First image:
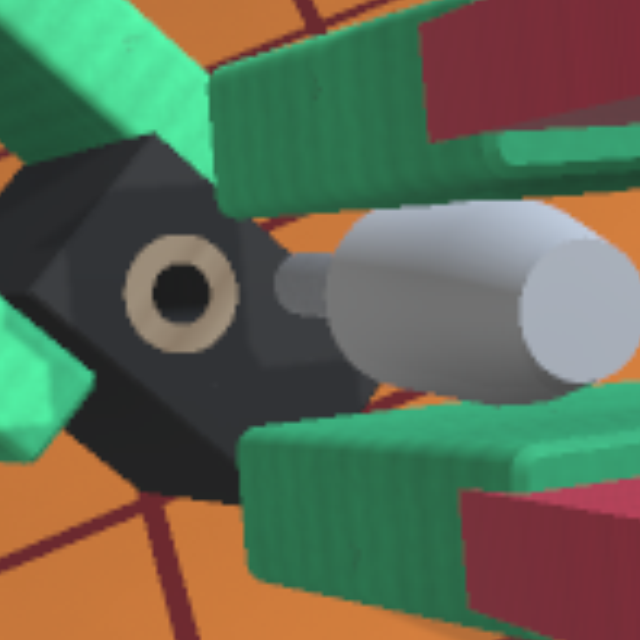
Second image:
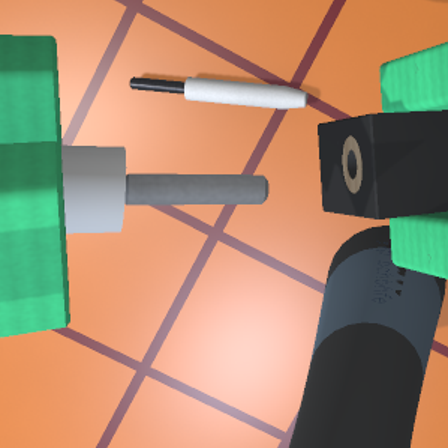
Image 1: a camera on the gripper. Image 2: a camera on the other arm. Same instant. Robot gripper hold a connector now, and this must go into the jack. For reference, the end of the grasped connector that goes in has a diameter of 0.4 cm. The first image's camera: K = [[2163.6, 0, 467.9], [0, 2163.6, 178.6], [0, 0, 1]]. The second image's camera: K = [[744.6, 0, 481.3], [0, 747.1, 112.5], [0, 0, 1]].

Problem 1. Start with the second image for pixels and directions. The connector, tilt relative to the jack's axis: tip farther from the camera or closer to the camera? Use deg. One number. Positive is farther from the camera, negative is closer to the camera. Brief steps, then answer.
If it were straight, the connector would be seen about 77° from end-on
It's seen about 77° from end-on
Its tail end leans 77 - 77 = 0°
So: 0
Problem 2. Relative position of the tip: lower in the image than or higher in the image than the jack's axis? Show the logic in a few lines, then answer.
Tip at (266, 189), jack at (352, 164)
Gap along the axis ≈ 11.7 mm
Pushed straight in, it lands at (347, 181)
Its miss has a component of 16.9 px down in the image
Scale that way ≈ 6.96 px/mm
Offset = 16.9 / 6.96 = 2.4 mm
So: lower
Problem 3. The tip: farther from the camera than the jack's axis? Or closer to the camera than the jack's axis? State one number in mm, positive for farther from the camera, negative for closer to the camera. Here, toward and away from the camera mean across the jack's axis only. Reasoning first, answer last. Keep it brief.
The second image: tip at (266, 189), jack at (352, 164)
The first image: tip at (300, 282), jack at (181, 293)
Let g be the gap along the axis, d the offset away from the second image's camera, and s the offset downward in the second image
s ≈ 2.4 mm
In the second image it looks 11.9 mm out along the axis: 0.94 g + 0.33 d = 11.9
In the first image it looks -0.1 mm across the axis (down is positive): 0.66 d - 0.75 s = -0.1
Solving: g = 11.8 mm, d = 2.6 mm
So: 2.6
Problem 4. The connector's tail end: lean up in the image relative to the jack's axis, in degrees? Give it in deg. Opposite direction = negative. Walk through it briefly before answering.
Tip at (266, 189)
20 mm back along its center line: (104, 189)
If it were straight, that would be at (104, 204)
The difference has a component of 15.1 px up in the image
At about 8.05 px/mm, that's 15.1 / 8.05 = 1.9 mm
Its tail end leans asin(1.9 / 20) = 5° that way, so its tip points down in the image
So: 5
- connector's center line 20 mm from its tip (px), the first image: (427, 295)
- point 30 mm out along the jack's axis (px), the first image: (379, 278)
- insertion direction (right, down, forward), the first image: [-0.48, 0.08, 0.87]
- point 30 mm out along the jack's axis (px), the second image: (119, 183)
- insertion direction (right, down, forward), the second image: [0.87, -0.04, 0.49]
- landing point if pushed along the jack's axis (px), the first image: (229, 288)
